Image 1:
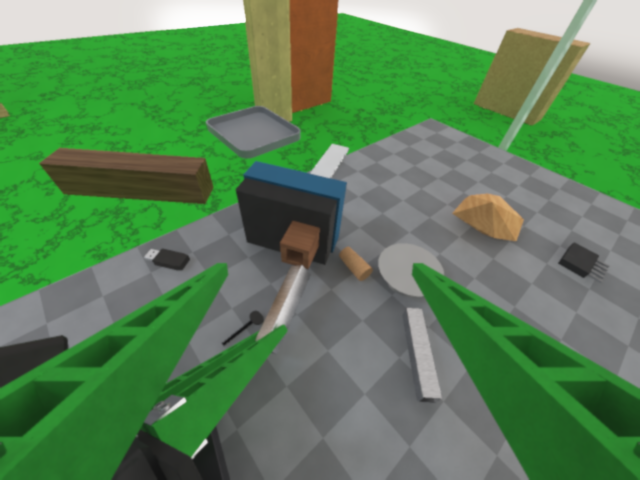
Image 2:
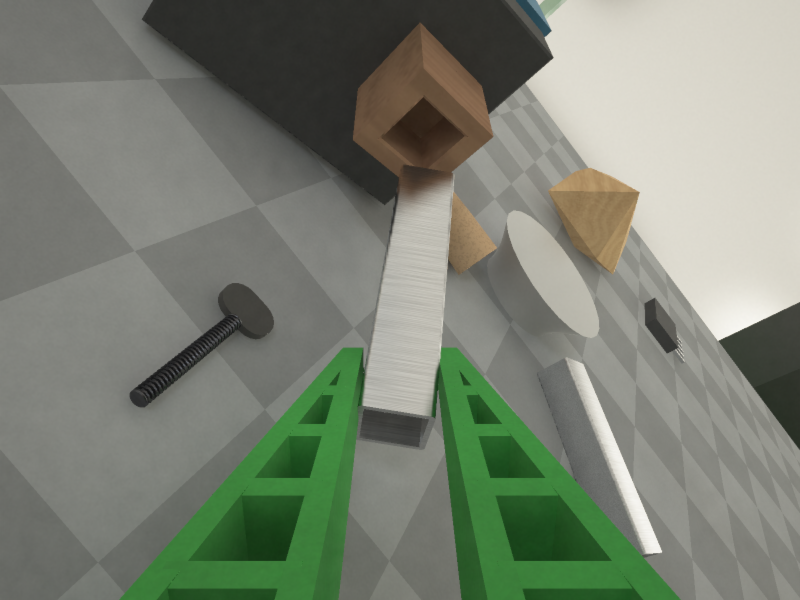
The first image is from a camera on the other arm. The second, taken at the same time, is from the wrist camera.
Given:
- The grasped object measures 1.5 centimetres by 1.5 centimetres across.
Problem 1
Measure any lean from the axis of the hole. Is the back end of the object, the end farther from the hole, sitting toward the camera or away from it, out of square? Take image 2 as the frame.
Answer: Away from it

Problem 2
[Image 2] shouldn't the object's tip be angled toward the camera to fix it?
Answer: no

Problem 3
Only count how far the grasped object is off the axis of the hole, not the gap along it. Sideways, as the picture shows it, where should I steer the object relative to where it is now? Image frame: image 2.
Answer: Further right

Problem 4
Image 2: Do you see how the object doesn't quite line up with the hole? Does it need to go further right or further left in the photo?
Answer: It needs to go further right.

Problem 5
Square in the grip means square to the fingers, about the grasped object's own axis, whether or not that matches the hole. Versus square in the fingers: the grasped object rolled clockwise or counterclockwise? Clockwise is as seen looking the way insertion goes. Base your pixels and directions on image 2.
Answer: Clockwise

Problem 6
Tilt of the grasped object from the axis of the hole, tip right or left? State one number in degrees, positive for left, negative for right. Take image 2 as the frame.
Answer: -7

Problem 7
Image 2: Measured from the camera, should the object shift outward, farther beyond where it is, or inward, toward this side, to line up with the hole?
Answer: Inward

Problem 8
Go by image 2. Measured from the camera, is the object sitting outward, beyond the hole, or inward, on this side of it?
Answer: Outward
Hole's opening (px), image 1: (294, 256)
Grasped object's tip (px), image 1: (300, 270)
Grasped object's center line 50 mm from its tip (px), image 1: (278, 320)
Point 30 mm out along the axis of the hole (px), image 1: (281, 282)
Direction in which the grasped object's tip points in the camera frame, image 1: [0.34, -0.77, 0.54]
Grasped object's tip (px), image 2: (423, 189)
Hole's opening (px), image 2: (423, 138)
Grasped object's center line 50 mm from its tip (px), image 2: (405, 332)
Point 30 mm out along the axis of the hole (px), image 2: (427, 204)
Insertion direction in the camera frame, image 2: [-0.01, -0.72, 0.69]
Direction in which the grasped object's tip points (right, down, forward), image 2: [0.11, -0.76, 0.63]
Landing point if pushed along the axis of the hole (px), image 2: (423, 176)
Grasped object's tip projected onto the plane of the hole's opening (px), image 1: (303, 265)

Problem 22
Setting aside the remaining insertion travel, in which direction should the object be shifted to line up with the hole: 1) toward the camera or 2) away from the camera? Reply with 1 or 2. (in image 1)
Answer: 1

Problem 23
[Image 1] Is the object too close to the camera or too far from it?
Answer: Too far

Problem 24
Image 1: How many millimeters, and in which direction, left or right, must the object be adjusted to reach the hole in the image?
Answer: 11 mm, left

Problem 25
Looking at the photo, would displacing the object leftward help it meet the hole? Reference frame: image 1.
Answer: Yes
